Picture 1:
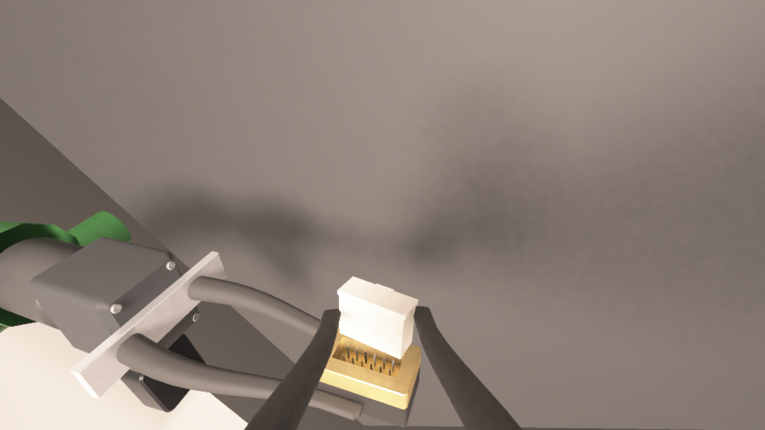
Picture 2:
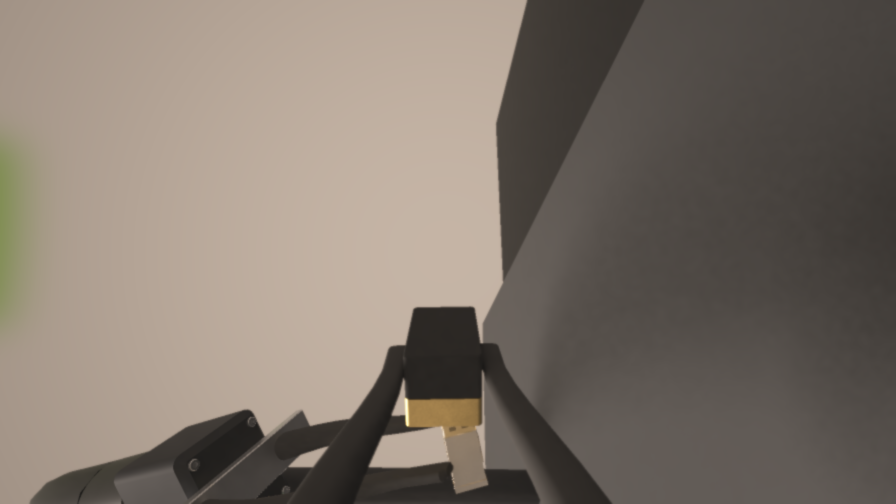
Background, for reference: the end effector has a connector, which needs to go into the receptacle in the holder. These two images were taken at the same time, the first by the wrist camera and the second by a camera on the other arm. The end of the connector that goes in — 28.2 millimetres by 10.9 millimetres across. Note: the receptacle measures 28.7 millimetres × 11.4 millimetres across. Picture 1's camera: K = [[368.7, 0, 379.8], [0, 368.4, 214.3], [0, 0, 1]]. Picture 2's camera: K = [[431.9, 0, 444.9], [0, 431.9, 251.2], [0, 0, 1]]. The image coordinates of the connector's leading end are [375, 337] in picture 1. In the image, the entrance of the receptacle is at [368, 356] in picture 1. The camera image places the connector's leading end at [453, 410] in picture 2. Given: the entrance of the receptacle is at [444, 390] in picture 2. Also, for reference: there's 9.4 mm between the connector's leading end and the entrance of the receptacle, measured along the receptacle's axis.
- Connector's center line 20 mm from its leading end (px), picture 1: [377, 298]
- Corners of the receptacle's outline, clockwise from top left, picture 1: [342, 336], [404, 354], [396, 377], [331, 357]
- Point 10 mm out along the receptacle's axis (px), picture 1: [367, 340]
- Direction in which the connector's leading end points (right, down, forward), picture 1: [-0.04, 0.91, 0.41]
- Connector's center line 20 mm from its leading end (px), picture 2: [463, 456]
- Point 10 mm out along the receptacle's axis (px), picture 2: [445, 415]
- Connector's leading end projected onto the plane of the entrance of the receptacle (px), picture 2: [452, 387]
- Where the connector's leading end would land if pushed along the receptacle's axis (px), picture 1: [375, 352]
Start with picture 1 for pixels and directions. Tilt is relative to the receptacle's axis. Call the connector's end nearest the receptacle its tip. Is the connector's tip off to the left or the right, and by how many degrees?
The left, 4°
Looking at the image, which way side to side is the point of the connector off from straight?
Left
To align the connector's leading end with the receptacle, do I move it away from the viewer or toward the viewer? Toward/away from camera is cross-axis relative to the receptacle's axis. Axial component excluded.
Toward
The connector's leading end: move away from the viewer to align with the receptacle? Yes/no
No
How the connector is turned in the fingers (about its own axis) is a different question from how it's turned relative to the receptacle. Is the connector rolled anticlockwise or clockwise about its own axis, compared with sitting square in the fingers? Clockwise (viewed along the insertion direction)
Clockwise
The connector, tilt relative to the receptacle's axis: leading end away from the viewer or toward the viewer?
Toward
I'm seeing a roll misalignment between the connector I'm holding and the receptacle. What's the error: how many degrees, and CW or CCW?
9° CW
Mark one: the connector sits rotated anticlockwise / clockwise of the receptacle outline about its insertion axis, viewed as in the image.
clockwise
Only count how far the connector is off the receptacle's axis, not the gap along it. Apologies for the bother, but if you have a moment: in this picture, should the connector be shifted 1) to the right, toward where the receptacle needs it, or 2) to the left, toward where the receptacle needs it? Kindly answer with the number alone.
2
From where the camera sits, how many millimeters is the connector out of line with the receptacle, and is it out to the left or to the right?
3.3 mm, to the right
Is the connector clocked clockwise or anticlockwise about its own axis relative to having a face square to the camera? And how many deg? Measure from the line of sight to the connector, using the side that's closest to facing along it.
Clockwise, 27°
